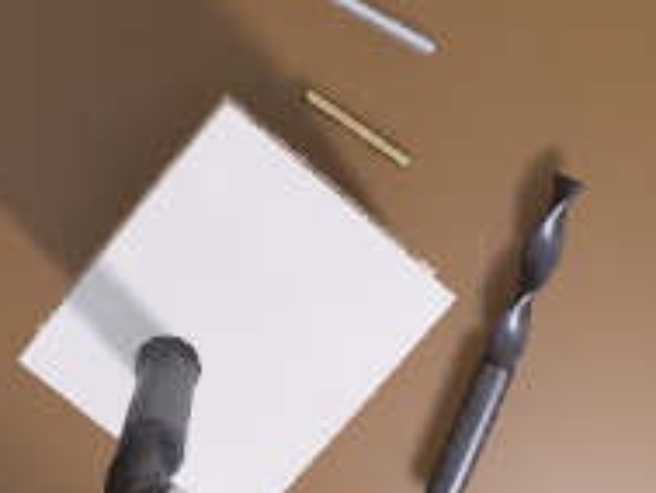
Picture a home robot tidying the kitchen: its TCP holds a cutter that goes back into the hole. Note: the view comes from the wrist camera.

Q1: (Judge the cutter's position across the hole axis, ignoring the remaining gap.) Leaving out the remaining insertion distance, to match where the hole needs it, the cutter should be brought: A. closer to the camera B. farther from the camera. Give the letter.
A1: A
